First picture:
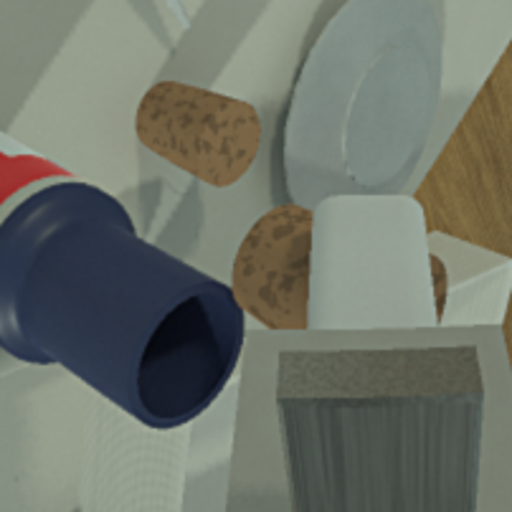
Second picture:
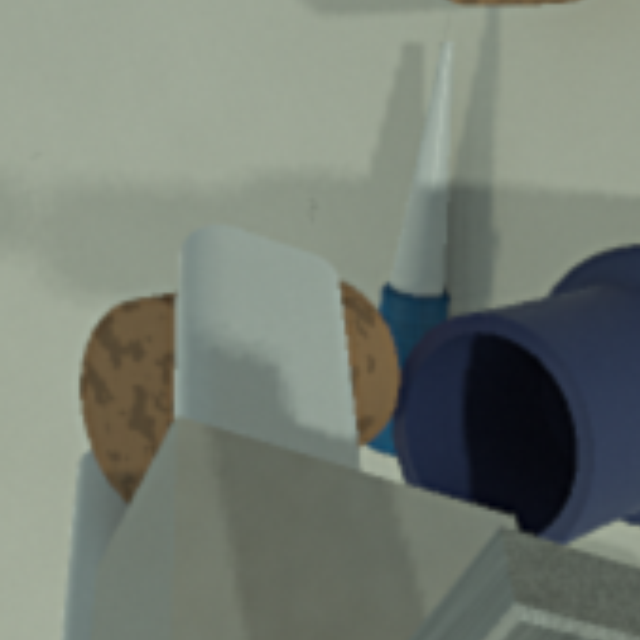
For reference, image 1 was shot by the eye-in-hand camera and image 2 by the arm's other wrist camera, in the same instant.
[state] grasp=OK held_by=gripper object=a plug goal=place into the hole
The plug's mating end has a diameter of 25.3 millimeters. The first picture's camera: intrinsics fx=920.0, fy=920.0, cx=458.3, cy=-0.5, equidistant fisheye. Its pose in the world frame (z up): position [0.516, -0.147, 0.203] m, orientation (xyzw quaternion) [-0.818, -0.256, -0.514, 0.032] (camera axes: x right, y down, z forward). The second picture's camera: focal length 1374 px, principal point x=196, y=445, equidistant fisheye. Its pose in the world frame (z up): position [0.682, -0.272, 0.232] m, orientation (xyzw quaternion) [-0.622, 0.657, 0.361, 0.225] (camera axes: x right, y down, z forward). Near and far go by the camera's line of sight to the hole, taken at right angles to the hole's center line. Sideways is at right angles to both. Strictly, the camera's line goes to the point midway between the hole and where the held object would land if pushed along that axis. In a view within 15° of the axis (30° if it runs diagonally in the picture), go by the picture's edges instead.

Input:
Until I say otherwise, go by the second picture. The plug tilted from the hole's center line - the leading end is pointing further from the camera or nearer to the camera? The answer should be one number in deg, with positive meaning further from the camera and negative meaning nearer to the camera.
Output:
+2

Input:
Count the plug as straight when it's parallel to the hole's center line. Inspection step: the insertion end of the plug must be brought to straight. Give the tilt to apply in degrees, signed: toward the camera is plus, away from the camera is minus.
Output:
2°

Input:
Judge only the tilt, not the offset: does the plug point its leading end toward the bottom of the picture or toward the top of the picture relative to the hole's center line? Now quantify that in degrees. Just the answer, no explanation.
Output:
up, 3°

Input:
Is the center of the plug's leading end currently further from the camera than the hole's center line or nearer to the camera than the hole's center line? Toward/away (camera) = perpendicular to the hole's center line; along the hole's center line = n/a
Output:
further

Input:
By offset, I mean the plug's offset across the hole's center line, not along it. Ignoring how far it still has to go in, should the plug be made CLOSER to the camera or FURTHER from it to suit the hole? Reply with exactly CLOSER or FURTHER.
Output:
CLOSER

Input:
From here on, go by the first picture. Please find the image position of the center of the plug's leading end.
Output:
x=274, y=259

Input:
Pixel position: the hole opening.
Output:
x=189, y=357

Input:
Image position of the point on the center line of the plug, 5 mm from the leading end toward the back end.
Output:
x=293, y=269

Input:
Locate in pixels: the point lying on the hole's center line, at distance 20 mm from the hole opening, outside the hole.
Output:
x=273, y=405

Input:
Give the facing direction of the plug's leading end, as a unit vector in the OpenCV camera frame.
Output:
[-0.83, -0.23, 0.51]

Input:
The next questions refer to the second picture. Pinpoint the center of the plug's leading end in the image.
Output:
x=329, y=363

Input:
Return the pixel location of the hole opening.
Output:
x=487, y=439

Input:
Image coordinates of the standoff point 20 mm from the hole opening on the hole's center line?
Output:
x=378, y=475

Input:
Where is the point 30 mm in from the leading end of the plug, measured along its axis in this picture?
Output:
x=157, y=415

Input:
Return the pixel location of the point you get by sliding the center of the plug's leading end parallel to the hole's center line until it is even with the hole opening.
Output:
x=338, y=361

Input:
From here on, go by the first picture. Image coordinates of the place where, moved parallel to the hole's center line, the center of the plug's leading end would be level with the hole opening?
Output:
x=267, y=256
